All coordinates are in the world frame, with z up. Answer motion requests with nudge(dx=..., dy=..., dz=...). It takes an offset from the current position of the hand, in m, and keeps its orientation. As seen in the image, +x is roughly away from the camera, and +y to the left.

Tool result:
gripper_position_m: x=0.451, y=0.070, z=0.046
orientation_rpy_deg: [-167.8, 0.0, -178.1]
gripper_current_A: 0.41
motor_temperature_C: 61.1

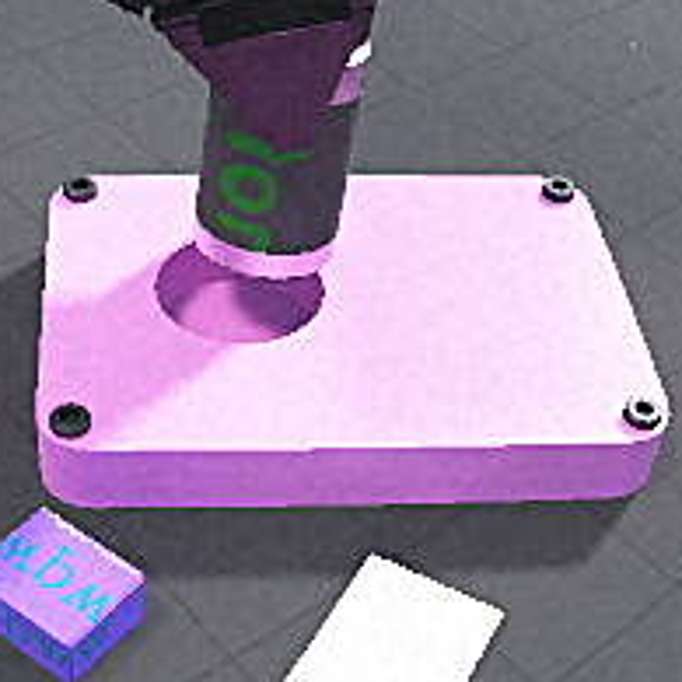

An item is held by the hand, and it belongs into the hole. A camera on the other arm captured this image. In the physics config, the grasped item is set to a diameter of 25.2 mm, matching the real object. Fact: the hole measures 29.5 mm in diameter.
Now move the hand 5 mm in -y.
nudge(dx=0.000, dy=-0.005, dz=0.000)
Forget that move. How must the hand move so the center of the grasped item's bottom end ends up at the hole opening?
nudge(dx=-0.008, dy=0.004, dz=-0.002)
